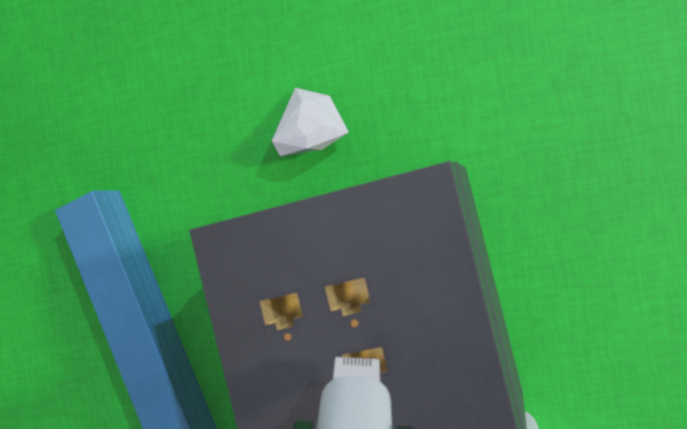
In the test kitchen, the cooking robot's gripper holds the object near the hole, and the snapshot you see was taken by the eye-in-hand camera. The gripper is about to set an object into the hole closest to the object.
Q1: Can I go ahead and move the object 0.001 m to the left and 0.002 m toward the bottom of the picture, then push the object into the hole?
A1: Not yet. Swing the object's back end 11 degrees to the left and 14 degrees toward the top of the picture, pivoting on its tip. Twist it 18 degrees anticlockwise, as seen from its back end. Then make that move, and slide it straight in.

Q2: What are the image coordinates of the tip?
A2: (356, 368)

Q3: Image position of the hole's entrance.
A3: (364, 363)

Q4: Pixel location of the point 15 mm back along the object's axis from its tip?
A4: (355, 400)

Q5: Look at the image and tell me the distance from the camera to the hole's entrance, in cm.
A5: 18.5 cm

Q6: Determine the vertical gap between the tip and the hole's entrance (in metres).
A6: 0.014

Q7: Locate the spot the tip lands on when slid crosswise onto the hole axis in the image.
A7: (353, 377)

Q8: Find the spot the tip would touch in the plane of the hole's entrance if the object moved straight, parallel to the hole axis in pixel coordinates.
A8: (367, 355)
